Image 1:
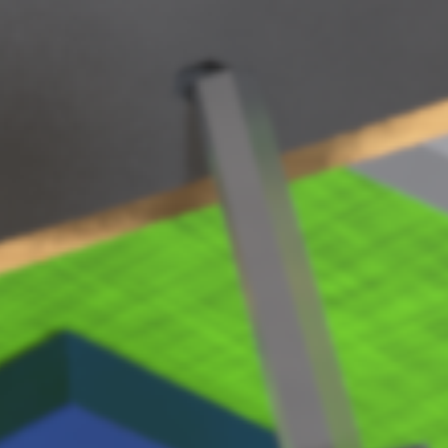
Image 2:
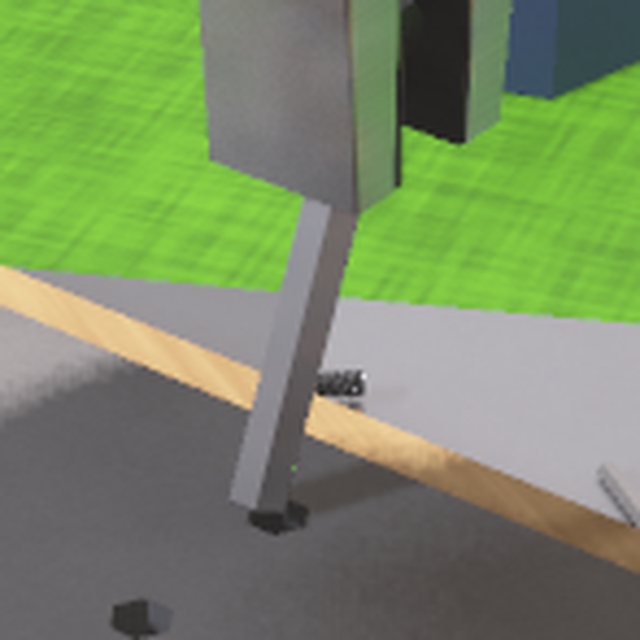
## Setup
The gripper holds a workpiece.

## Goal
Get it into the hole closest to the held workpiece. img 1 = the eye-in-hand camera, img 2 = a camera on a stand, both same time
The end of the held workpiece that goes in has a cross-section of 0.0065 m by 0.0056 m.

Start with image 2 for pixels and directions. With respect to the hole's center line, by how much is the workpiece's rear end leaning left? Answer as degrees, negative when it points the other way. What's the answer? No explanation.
-13
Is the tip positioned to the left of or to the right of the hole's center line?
left
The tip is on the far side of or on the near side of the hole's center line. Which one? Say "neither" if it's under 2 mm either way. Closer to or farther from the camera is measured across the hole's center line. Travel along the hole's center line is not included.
neither
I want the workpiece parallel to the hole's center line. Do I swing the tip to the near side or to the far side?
far side
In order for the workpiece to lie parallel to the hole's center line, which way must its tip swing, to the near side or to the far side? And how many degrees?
far side, 17°
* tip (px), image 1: [222, 79]
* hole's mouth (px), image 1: [205, 83]
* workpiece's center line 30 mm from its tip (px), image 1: [316, 426]
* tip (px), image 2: [257, 504]
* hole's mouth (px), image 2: [278, 515]
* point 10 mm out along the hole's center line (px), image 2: [278, 432]
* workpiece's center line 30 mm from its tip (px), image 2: [328, 219]
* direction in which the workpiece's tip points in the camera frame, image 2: [-0.24, 0.91, 0.34]
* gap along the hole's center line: 1.0 mm
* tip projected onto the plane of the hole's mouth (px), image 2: [257, 513]
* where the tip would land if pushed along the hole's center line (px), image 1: [220, 71]
